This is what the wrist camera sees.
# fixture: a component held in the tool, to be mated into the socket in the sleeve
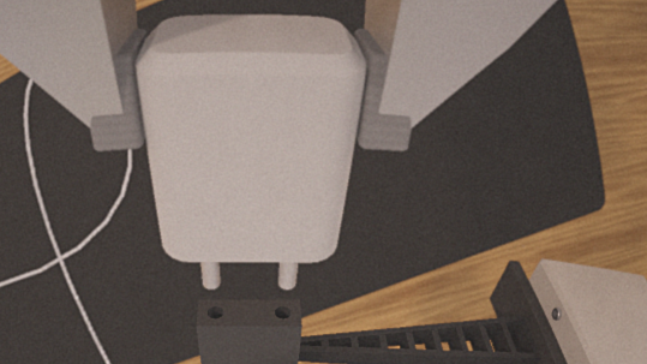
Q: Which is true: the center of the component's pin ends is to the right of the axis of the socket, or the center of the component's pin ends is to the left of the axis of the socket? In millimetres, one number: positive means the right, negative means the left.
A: 0.0
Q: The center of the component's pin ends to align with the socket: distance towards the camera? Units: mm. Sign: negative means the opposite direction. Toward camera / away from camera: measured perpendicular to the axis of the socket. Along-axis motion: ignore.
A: -5.4
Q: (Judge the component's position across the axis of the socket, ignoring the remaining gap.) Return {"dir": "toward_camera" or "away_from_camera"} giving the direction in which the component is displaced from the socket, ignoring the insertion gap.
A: {"dir": "toward_camera"}
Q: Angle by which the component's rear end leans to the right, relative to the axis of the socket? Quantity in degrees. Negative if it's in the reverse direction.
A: 0.4
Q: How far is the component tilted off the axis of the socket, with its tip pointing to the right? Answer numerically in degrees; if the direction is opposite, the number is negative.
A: -0.4
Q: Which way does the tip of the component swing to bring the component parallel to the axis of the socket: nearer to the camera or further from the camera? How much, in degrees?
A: 5.4° nearer
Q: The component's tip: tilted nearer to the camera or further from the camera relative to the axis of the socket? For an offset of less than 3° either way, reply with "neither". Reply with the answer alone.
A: Further
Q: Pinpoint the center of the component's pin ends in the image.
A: (249, 283)
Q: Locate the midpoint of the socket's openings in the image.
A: (249, 312)
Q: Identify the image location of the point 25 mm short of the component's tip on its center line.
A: (249, 208)
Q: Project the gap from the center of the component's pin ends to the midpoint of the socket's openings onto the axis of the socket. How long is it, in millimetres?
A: 16.2 mm
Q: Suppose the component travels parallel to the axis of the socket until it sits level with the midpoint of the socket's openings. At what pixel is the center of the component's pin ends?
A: (249, 326)
